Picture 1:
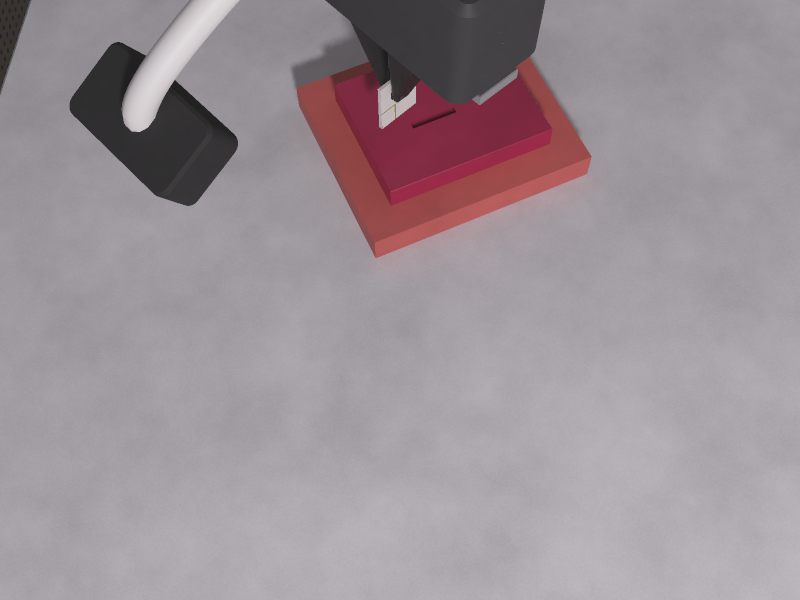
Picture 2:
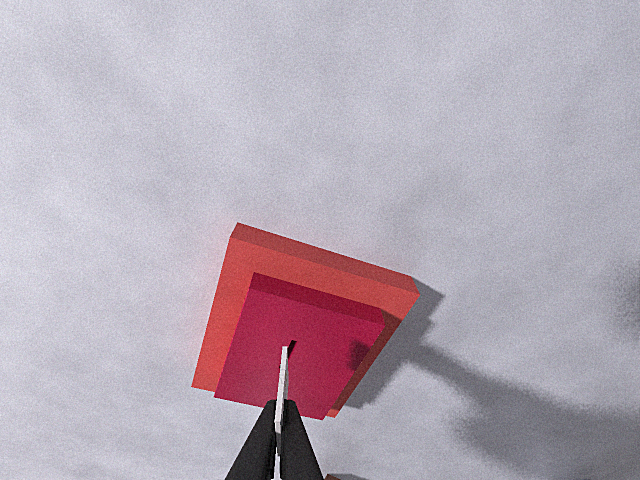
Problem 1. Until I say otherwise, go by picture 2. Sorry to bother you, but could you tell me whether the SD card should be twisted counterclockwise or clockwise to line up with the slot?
Clockwise

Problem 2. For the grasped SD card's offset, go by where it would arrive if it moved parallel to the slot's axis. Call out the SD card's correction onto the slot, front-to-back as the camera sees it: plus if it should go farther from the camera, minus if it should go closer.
+25 mm

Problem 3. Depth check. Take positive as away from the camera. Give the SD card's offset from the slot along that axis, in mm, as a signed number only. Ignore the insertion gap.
-25
